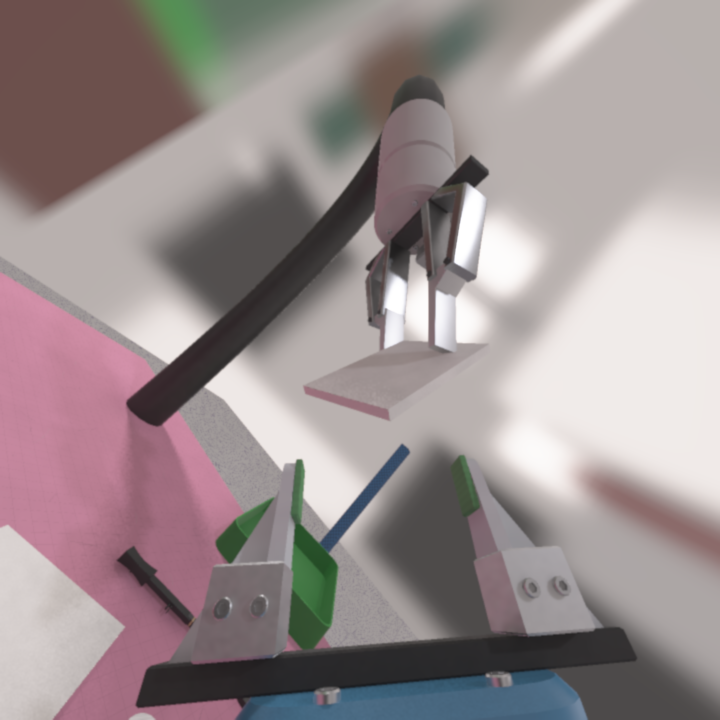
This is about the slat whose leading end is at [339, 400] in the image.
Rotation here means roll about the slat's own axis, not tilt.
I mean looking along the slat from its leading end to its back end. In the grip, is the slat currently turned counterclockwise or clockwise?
Clockwise
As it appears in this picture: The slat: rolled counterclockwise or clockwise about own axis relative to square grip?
Clockwise
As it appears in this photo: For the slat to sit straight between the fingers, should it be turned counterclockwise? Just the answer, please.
Yes
